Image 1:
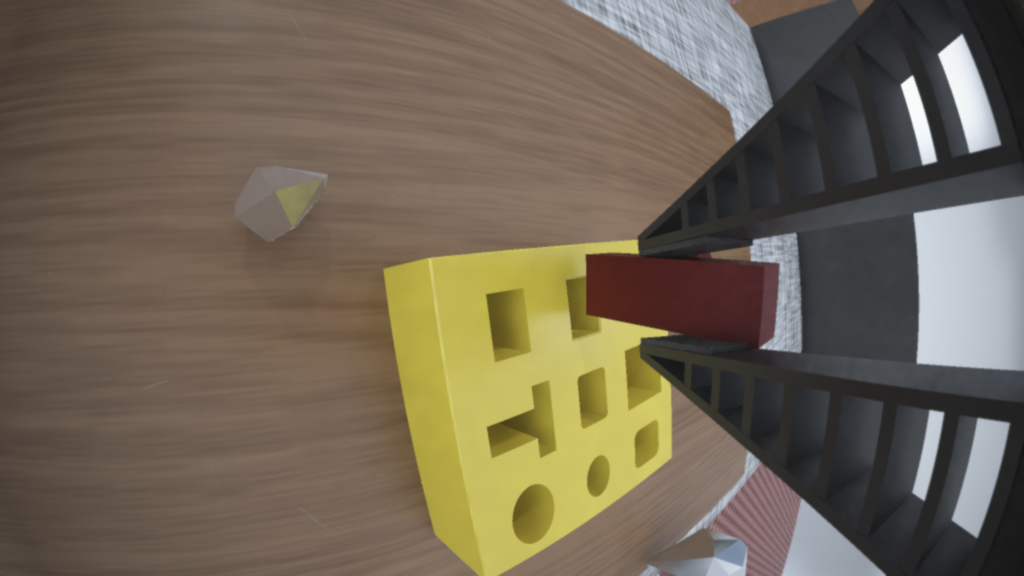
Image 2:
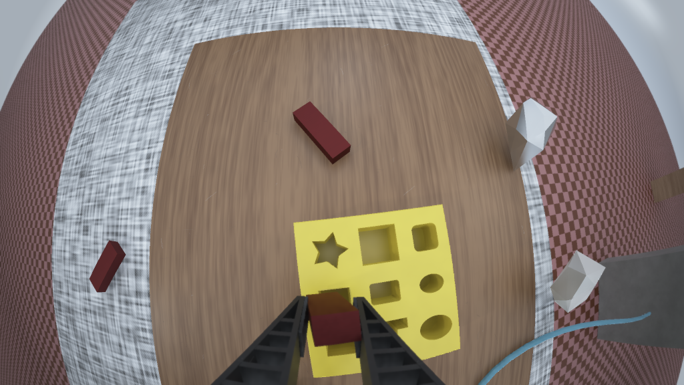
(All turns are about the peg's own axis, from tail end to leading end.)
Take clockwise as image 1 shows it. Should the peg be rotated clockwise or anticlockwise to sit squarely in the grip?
clockwise
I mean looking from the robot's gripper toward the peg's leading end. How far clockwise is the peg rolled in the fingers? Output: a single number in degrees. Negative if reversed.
-6
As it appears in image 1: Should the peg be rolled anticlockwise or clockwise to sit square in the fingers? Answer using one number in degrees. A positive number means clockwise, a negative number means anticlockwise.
+6
